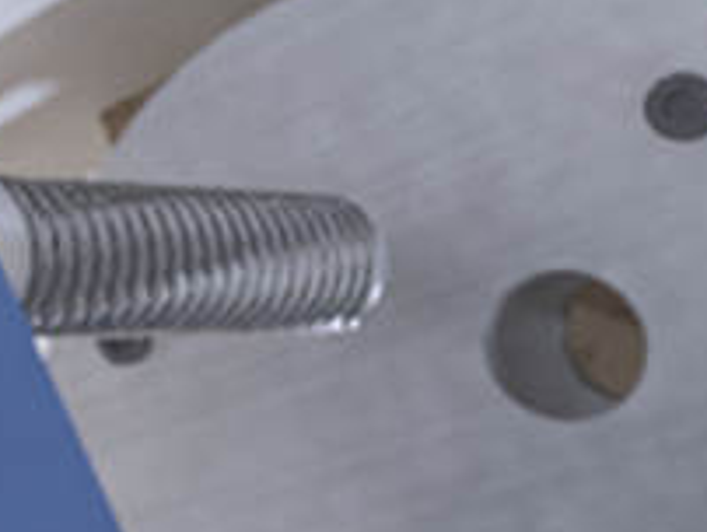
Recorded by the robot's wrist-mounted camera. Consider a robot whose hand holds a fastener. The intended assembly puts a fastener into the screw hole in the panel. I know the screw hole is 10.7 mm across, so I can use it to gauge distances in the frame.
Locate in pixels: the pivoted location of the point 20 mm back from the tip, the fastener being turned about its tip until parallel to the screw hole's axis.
(209, 261)
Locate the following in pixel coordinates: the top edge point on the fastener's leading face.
(324, 196)
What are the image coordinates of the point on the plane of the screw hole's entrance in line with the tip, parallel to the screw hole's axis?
(380, 264)
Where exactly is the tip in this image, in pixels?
(328, 263)
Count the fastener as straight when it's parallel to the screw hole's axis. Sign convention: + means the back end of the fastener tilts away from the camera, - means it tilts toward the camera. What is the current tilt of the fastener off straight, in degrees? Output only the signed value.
+16.2
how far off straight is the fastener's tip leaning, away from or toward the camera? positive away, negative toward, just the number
-16.2°
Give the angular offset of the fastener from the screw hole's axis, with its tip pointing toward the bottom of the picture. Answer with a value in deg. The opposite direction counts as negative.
1.3
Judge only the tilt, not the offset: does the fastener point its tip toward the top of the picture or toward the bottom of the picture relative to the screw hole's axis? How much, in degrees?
1.3° down
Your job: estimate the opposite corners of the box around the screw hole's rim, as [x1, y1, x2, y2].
[481, 268, 648, 421]
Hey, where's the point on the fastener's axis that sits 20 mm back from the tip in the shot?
(130, 259)
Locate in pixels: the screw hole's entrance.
(562, 344)
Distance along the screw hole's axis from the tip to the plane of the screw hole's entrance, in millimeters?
Can't tell exactly when looking along the axis: probably 2 to 16 mm. A look from the side would settle it.
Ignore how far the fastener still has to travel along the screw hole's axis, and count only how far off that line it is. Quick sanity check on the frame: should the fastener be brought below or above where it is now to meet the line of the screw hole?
Below
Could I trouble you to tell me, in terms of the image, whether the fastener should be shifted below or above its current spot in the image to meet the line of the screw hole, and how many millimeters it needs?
Below, 6.4 mm
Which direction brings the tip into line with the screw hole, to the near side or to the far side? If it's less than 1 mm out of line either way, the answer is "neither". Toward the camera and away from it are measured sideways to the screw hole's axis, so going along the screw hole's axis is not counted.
Near side
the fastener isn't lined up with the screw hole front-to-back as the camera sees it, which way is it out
back, away from the camera
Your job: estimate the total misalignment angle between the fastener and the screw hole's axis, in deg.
16.2
